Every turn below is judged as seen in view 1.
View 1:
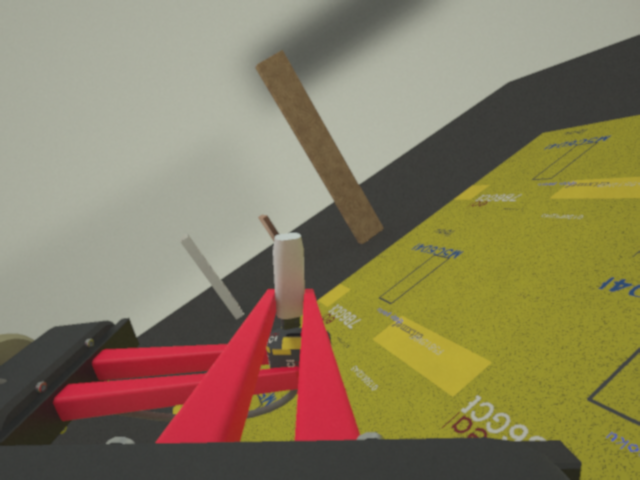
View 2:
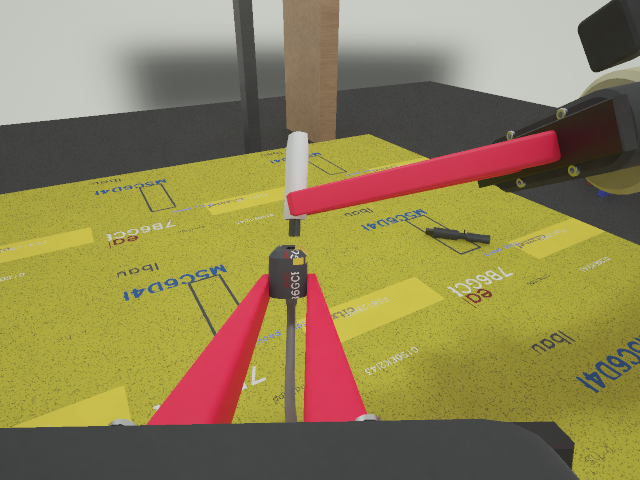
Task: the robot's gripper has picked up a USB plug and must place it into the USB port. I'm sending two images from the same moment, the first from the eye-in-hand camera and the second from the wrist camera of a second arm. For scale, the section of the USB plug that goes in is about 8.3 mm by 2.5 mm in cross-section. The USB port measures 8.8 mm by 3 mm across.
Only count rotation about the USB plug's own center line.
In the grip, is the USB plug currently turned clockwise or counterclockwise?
counterclockwise
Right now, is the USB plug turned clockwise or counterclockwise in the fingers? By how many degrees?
17° counterclockwise
